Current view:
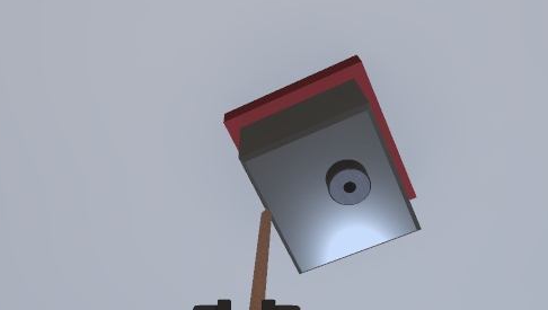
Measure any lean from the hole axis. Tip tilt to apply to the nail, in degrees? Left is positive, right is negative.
+3°
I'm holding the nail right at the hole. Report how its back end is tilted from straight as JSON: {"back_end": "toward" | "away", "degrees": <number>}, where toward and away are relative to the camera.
{"back_end": "toward", "degrees": 6}
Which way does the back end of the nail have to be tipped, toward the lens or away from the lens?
Away from the lens
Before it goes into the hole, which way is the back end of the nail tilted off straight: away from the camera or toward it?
The back end is tilted 6° toward the camera.
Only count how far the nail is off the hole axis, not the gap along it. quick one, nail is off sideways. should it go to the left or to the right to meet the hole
to the right
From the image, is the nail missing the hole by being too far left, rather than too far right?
Yes
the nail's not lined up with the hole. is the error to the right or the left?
to the left
